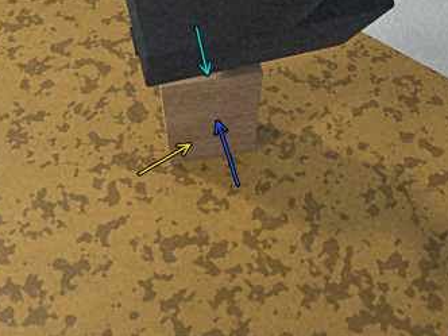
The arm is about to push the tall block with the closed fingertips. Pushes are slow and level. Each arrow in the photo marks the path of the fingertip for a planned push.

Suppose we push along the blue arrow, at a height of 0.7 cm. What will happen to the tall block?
It slides, and turns counterclockwise by about 30° (seen from above).
